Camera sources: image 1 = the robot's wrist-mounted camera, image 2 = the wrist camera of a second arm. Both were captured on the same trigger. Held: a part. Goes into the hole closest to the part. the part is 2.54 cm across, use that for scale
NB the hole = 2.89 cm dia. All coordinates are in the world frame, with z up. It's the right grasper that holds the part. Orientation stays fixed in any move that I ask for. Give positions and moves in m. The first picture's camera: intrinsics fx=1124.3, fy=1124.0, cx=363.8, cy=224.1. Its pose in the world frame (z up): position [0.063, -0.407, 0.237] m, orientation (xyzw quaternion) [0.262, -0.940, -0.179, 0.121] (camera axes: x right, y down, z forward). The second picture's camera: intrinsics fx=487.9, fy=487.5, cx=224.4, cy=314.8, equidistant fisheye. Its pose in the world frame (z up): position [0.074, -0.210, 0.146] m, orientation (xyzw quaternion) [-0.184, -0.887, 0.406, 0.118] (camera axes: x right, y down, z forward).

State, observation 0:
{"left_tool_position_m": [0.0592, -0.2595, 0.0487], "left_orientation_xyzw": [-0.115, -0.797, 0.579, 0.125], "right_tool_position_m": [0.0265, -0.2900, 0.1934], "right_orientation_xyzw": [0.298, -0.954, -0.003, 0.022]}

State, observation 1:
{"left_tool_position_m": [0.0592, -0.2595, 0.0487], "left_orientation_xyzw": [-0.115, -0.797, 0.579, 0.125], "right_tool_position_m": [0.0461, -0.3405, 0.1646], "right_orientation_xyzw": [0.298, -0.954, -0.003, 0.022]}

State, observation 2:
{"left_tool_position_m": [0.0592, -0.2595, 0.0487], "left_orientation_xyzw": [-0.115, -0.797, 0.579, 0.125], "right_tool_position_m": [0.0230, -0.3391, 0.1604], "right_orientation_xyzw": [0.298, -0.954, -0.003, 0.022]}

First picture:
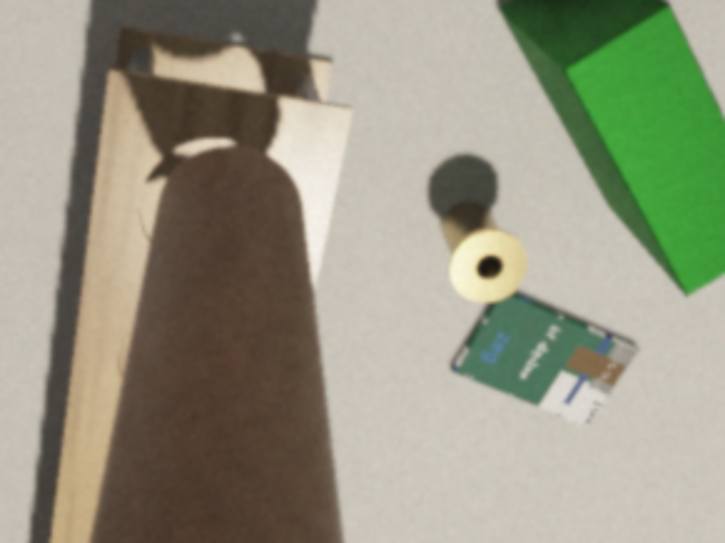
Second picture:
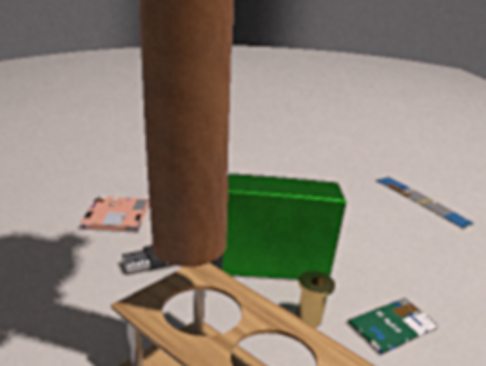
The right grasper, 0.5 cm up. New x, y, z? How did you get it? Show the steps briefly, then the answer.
Now at [0.0230, -0.3391, 0.1604]
Move by [0.0000, 0.0000, 0.0050]
x: 0.0230 + 0.0000 = 0.0230
y: -0.3391 + 0.0000 = -0.3391
z: 0.1604 + 0.0050 = 0.1654
So: [0.0230, -0.3391, 0.1654]
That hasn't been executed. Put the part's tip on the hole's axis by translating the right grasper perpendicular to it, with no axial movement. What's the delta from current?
[-0.0019, 0.0088, 0.0000]
